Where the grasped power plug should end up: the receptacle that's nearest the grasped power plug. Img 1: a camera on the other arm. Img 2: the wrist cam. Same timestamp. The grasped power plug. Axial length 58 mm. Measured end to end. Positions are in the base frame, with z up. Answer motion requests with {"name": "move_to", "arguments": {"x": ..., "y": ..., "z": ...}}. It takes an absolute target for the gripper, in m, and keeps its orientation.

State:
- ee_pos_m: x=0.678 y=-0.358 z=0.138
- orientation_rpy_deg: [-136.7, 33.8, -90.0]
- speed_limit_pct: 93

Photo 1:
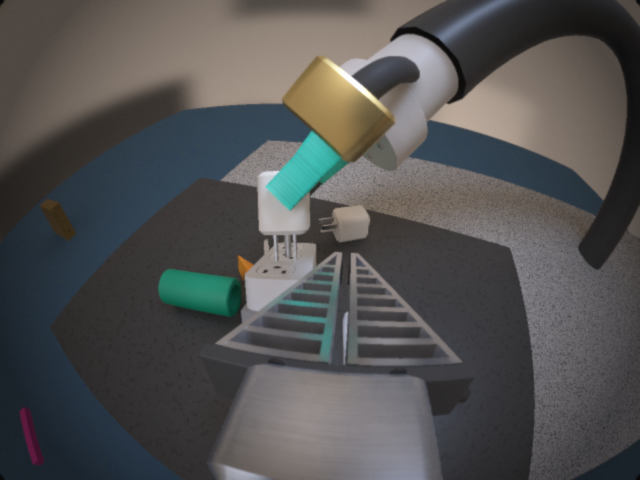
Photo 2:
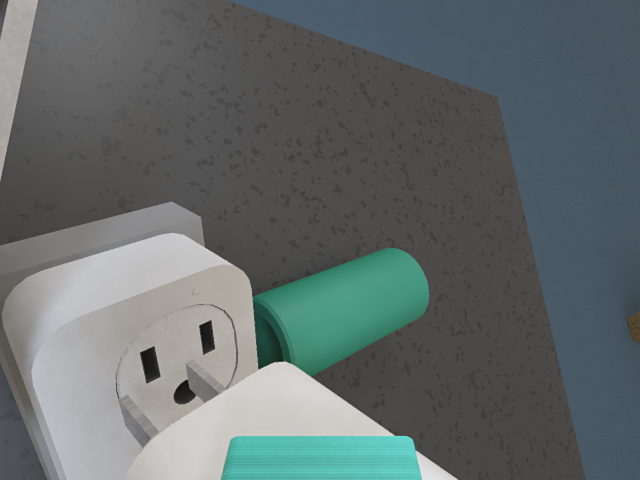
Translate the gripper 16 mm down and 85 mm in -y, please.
{"name": "move_to", "arguments": {"x": 0.678, "y": -0.443, "z": 0.122}}
